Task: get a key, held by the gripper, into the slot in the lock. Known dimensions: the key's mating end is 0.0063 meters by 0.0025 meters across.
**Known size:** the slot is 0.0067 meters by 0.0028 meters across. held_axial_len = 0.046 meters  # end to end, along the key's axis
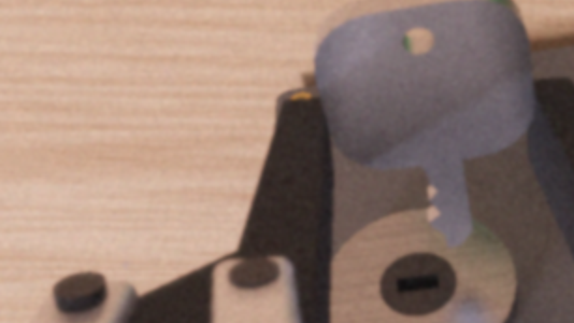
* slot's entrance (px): (418, 283)
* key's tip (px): (452, 240)
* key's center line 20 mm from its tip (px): (437, 148)
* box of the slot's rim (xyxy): [396, 273, 439, 293]
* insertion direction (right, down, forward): [0.18, 0.75, 0.64]
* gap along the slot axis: 8 mm
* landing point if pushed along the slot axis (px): (458, 270)
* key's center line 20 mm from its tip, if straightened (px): (435, 148)
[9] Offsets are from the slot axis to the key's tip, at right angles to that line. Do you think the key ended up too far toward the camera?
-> No
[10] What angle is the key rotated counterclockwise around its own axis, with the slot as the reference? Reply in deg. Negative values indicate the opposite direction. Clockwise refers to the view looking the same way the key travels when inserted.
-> 1
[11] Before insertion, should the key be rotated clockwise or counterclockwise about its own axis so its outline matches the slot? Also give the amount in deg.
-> clockwise, 1°
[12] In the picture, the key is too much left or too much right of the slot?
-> Too much right
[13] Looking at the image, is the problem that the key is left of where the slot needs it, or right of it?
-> It's right of it.
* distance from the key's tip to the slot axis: 7 mm
